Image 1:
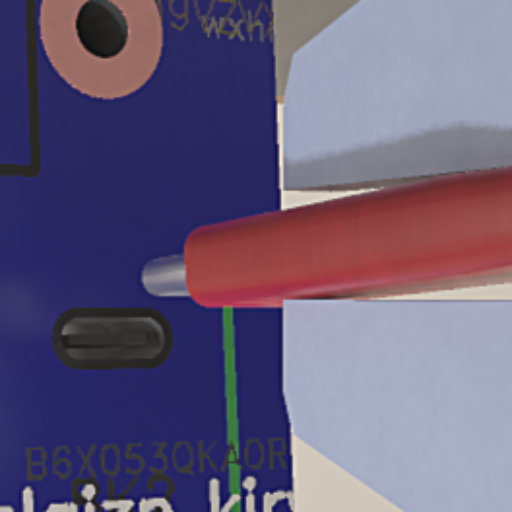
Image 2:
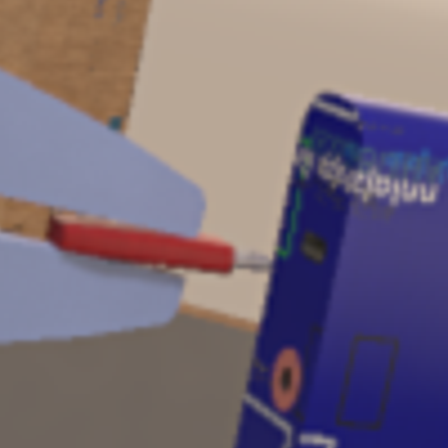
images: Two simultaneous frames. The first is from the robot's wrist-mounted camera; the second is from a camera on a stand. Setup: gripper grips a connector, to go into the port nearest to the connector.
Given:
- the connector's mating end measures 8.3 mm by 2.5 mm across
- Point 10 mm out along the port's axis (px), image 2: (259, 239)
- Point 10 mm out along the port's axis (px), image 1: (191, 330)
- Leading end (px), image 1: (191, 277)
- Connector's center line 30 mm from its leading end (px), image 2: (89, 237)
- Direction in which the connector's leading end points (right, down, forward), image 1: [-0.39, 0.07, 0.92]
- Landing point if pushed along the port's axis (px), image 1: (128, 287)
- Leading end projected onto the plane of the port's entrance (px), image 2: (305, 266)
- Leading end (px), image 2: (262, 260)
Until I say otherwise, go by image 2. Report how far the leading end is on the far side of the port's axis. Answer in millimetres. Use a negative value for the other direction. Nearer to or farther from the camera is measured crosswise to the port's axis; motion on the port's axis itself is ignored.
2.1
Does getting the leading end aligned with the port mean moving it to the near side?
Yes
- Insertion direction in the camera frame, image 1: [-0.39, 0.07, 0.92]
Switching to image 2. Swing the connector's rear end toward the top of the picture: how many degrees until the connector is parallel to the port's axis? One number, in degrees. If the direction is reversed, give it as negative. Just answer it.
0
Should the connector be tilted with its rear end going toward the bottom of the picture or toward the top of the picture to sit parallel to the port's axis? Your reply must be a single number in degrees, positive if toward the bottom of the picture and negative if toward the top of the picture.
0
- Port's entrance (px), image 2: (313, 247)
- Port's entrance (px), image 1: (113, 338)
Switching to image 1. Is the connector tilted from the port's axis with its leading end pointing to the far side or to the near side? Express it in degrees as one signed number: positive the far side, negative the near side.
0
